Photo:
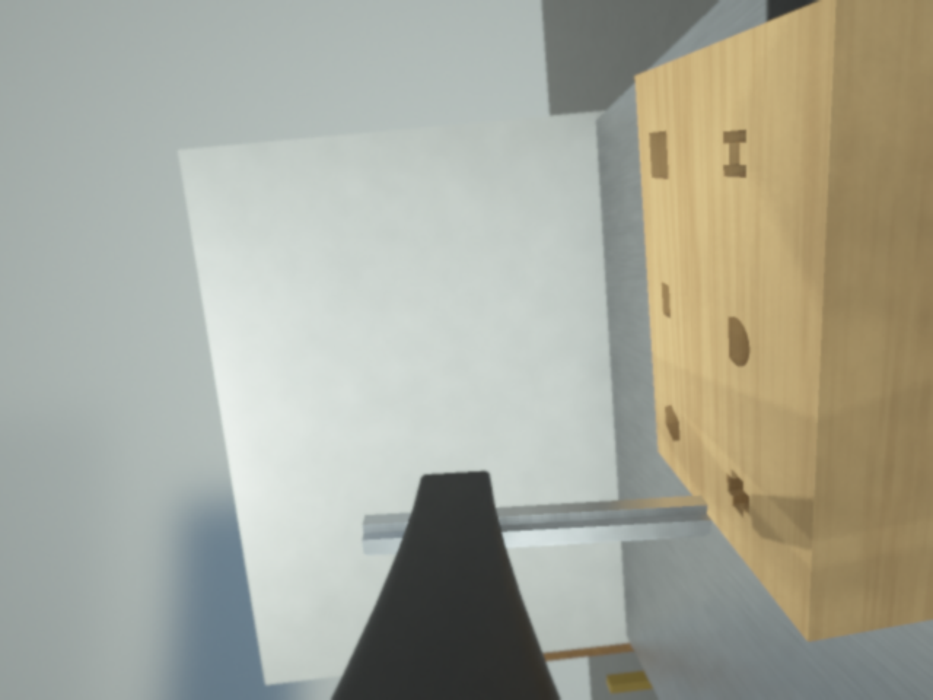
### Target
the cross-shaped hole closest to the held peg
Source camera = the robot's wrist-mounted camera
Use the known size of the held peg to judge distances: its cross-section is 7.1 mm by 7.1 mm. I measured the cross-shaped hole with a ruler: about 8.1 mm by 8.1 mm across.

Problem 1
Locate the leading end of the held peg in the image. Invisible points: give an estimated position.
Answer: [703, 515]

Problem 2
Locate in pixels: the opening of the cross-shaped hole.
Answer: [737, 493]

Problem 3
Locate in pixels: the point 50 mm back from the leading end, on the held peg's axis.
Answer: [442, 530]

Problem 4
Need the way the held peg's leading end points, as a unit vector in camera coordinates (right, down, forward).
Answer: [1.00, -0.06, -0.02]

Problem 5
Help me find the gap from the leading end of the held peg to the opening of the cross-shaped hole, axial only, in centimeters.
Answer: 0.7 cm

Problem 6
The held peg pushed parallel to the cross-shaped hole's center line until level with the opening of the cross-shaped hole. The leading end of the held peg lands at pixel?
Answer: [741, 509]

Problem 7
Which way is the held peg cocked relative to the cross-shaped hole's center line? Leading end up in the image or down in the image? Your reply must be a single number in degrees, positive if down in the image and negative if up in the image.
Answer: 7

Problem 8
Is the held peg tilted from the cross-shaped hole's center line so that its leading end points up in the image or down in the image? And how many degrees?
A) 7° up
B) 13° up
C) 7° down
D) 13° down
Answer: C

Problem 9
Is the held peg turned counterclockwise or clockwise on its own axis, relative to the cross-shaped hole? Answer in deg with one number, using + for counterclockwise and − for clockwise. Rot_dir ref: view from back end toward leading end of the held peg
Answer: 0
